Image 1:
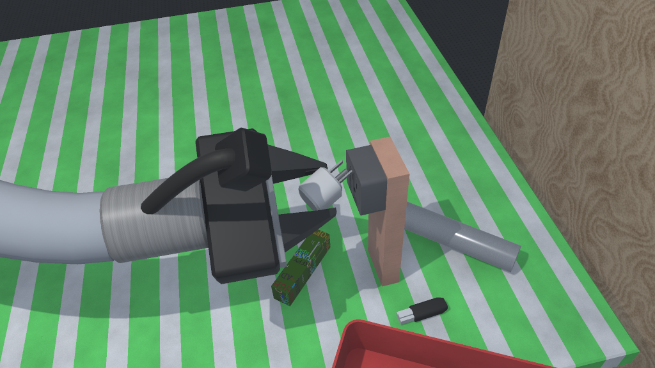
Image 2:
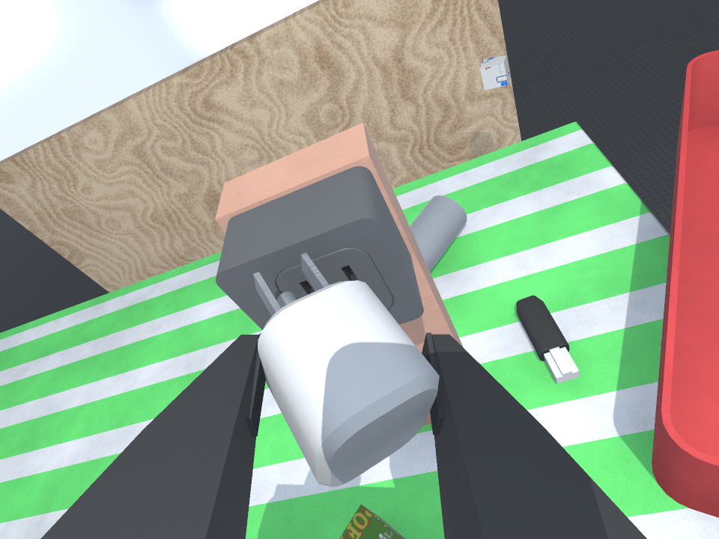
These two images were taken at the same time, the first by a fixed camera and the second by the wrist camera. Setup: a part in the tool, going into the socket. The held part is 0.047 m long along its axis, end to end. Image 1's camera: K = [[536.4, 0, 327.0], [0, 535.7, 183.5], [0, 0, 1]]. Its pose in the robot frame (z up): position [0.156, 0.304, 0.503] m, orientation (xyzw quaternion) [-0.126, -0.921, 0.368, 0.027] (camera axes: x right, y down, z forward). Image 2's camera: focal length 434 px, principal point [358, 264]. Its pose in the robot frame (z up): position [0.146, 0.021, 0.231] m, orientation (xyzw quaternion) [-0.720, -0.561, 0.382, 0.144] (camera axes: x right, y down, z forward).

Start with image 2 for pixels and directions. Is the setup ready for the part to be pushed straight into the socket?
No. Tilt the part's back end 27.8° left and 4.0° to the near side, pivoting on its tip. Turn it 24.2° counterclockwise, as seen from its back end. Move the part 15 mm right and 9 mm to the far side. Then guide it straight in.
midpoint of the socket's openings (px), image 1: [354, 185]
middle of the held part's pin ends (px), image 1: [347, 168]
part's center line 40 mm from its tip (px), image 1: [313, 196]
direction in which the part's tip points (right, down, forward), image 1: [0.74, -0.64, 0.19]
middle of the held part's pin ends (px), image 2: [282, 282]
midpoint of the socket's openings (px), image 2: [337, 293]
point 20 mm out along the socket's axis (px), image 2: [340, 352]
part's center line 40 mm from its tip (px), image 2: [364, 412]
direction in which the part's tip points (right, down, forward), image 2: [-0.53, -0.66, 0.53]
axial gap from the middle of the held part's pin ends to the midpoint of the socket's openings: 4 mm
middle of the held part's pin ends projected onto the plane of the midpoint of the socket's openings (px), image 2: [283, 271]
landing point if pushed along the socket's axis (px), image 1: [351, 167]
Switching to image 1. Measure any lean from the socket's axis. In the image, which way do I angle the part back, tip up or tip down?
Tip down
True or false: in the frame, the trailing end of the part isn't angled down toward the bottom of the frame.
False
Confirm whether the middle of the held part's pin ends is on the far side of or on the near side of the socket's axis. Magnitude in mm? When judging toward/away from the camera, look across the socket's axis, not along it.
near side, 4 mm
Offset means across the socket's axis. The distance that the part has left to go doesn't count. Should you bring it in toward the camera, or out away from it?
Out away from it
